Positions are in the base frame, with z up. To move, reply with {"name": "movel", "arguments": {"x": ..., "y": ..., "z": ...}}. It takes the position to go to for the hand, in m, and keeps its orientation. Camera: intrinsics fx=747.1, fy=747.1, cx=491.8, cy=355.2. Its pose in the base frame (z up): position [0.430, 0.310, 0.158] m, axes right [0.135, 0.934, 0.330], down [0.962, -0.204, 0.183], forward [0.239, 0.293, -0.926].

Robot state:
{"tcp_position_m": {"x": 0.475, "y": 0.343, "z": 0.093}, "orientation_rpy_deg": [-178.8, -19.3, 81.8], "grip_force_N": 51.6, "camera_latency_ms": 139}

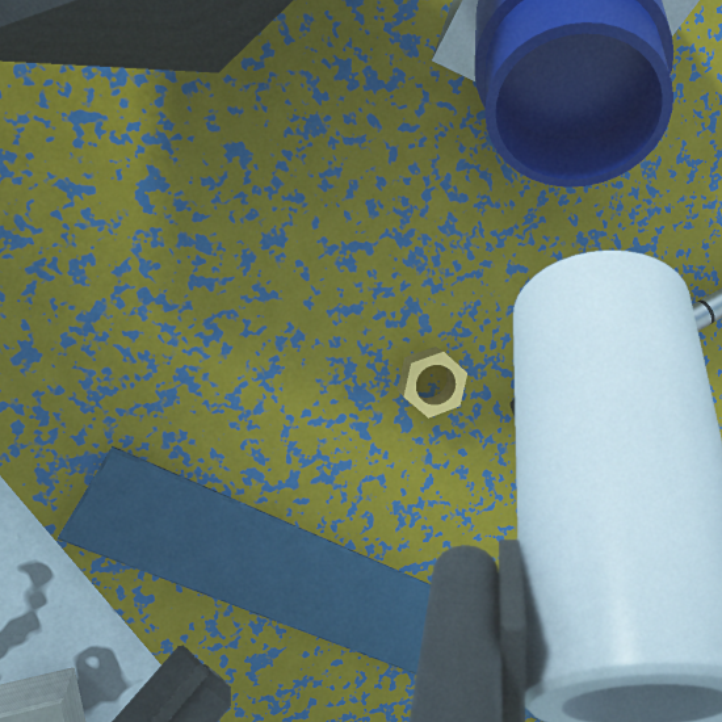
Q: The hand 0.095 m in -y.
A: {"name": "movel", "arguments": {"x": 0.475, "y": 0.248, "z": 0.093}}

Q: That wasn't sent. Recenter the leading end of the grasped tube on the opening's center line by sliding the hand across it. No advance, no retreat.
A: {"name": "movel", "arguments": {"x": 0.473, "y": 0.343, "z": 0.094}}

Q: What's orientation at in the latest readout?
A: [-178.8, -19.3, 81.8]
